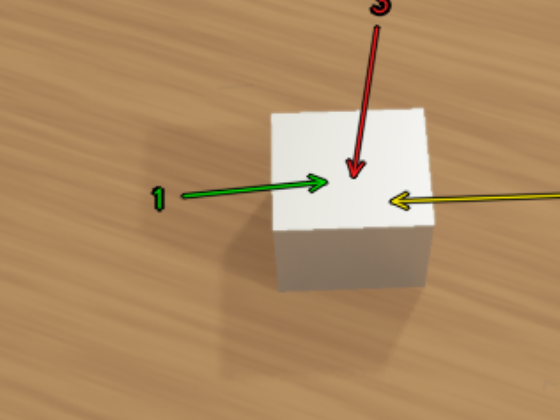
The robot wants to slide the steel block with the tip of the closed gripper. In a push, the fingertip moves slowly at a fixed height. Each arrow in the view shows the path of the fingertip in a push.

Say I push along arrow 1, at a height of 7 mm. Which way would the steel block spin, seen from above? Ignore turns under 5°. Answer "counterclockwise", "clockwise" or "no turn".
clockwise

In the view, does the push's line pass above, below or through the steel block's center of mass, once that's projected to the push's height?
Above it

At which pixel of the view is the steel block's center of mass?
[349, 202]

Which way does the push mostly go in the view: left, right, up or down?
right
